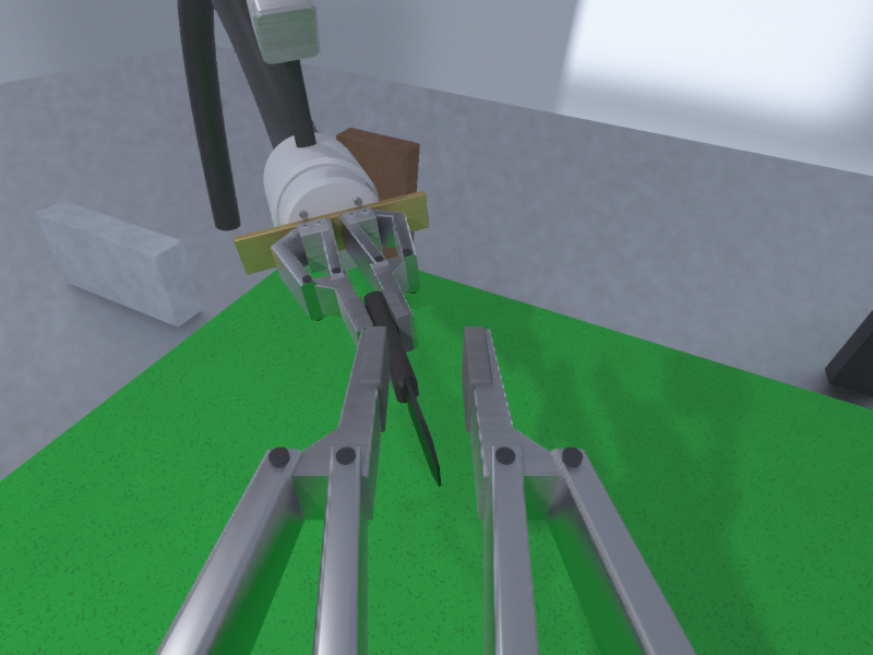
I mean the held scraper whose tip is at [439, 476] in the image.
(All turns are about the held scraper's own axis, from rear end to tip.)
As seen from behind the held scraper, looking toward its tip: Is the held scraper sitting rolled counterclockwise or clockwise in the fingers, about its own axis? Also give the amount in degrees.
0.1° clockwise

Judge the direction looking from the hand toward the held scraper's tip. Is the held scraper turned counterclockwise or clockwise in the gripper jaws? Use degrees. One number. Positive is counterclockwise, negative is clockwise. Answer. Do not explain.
-0.1
